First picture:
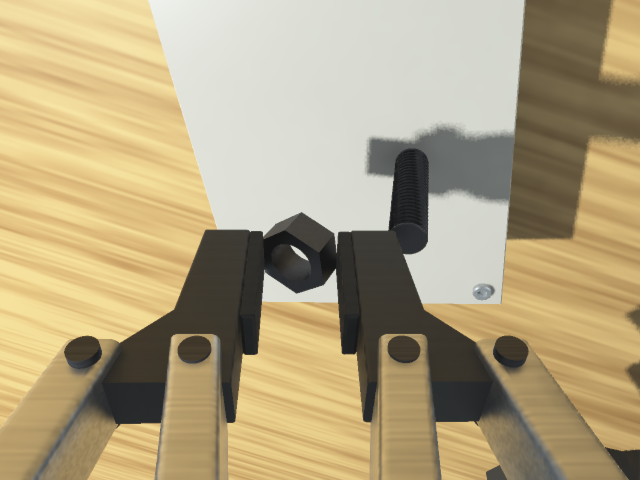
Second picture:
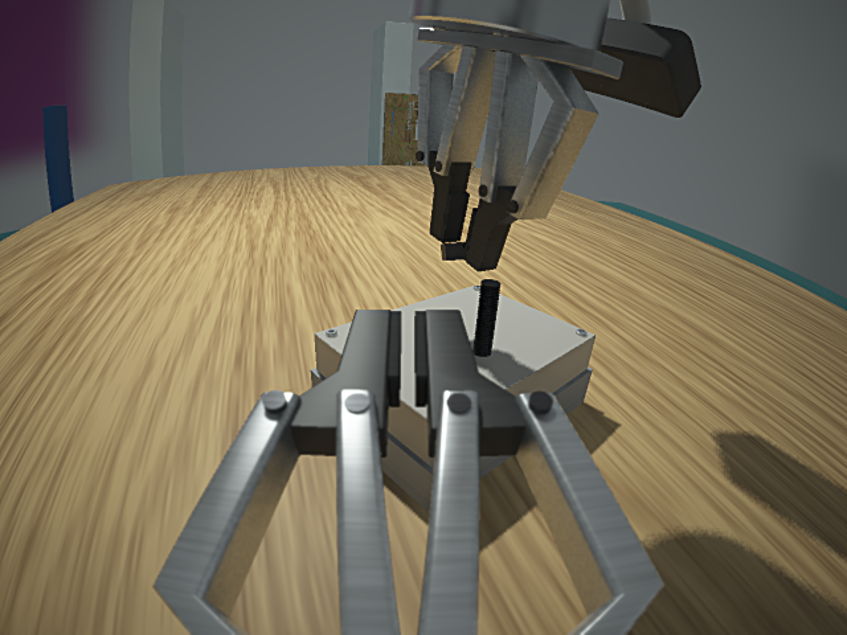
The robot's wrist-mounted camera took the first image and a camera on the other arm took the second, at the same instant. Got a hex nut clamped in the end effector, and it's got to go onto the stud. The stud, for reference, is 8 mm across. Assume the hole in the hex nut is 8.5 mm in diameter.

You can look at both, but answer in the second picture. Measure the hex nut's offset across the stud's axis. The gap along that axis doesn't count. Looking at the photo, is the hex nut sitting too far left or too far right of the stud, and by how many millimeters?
Too far left, 13.3 mm
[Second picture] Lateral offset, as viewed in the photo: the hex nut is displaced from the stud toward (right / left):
Left
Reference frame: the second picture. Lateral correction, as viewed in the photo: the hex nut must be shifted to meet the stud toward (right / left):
Right
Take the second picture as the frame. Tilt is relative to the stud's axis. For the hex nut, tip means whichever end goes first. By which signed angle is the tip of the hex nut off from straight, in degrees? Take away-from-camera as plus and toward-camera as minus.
-13°
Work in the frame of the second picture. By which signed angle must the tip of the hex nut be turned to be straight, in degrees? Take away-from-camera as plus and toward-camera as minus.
+13°
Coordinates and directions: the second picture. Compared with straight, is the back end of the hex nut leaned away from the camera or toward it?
Away from the camera
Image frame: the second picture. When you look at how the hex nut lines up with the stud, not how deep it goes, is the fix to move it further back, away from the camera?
No
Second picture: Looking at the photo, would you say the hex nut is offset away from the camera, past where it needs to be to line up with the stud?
Yes
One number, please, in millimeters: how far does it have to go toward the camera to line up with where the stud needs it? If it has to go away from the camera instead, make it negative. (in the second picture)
+14.0 mm
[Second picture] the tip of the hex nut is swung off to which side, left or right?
right
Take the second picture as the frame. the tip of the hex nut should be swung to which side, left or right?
left
